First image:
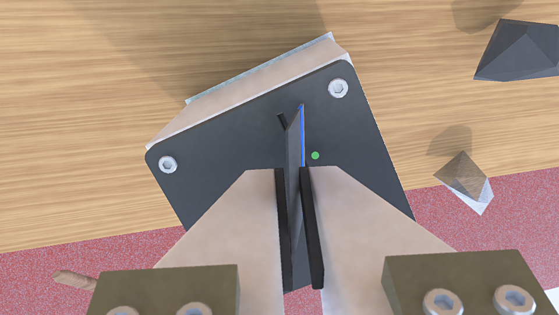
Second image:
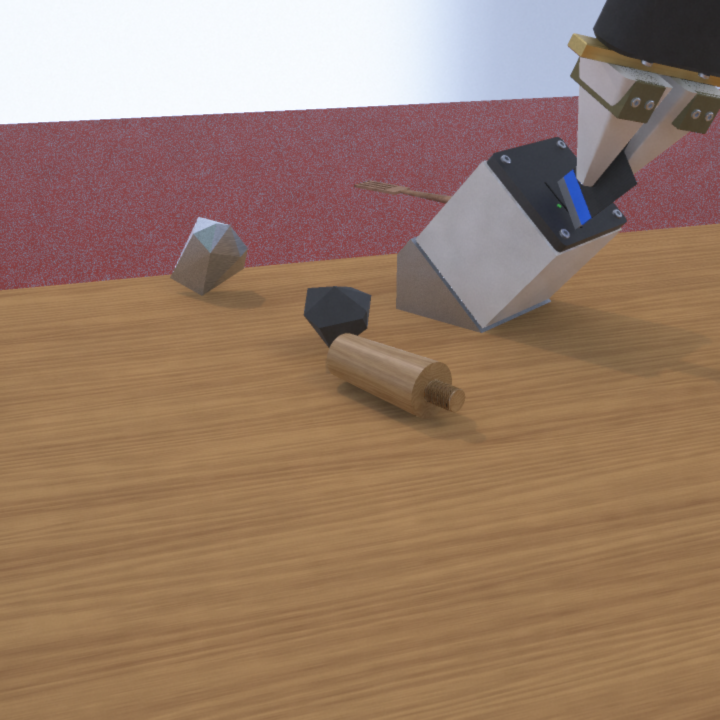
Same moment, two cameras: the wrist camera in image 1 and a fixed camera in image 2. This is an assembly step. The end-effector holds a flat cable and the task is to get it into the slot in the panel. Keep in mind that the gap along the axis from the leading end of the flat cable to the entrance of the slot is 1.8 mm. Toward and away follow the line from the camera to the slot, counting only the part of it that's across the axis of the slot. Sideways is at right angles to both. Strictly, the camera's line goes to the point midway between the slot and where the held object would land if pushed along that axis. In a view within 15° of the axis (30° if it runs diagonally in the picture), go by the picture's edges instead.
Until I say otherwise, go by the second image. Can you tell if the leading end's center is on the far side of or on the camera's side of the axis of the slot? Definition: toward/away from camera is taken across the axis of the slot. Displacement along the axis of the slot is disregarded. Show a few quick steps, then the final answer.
The second image: leading end at [566, 205], slot at [563, 204]
The first image: leading end at [303, 155], slot at [301, 160]
Let g be the gap along the axis, d the offset away from the second image's camera, and s the offset to the right in the second image
s ≈ 1.4 mm
In the second image it looks 0.8 mm out along the axis: 0.87 g + 0.5 d = 0.8
In the first image it looks 0.5 mm across the axis (right is positive): -0.83 d - 0.56 s = 0.5
Solving: g = 1.8 mm, d = -1.5 mm
Answer: camera's side
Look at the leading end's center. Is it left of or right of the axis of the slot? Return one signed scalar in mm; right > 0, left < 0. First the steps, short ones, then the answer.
Leading end at [566, 205], slot at [563, 204]
Gap along the axis ≈ 1.8 mm
Pushed straight in, it lands at [564, 208]
Its miss has a component of 3.0 px right
Scale that way ≈ 2.16 px/mm
Offset = 3.0 / 2.16 = 1.4 mm
Answer: 1.4
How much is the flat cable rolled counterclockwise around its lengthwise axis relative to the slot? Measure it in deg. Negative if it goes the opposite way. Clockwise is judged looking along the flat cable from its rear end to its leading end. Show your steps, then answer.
Across its leading end, its midline runs from [558, 182] to [575, 229]
Matched to the slot, that would run from [551, 182] to [581, 229]
So it's rolled about 23° clockwise
Answer: -23
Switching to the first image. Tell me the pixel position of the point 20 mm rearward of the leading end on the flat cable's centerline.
[296, 177]
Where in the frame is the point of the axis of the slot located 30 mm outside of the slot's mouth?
[305, 209]
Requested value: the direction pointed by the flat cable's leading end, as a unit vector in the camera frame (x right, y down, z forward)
[0.12, -0.24, 0.96]
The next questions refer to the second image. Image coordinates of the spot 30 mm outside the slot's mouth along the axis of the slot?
[605, 161]
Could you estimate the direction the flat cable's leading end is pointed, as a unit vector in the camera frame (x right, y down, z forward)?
[-0.59, 0.46, 0.66]
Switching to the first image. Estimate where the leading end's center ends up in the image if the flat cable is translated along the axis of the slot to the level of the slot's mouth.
[303, 153]
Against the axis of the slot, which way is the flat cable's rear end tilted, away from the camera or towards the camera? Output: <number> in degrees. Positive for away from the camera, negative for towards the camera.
-5
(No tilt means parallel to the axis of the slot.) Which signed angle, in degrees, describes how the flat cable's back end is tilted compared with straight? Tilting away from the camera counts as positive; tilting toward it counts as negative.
-5°
